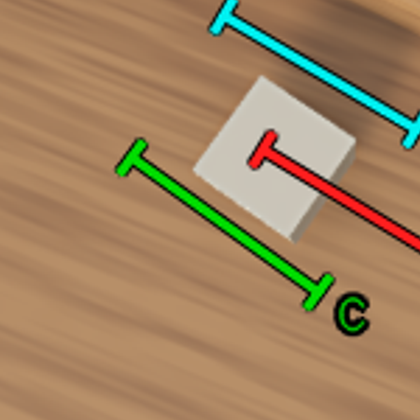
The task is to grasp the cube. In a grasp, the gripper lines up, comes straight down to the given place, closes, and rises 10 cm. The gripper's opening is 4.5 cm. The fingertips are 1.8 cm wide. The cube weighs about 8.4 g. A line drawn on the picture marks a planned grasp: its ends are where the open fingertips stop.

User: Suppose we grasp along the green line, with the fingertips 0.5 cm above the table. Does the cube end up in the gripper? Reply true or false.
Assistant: true
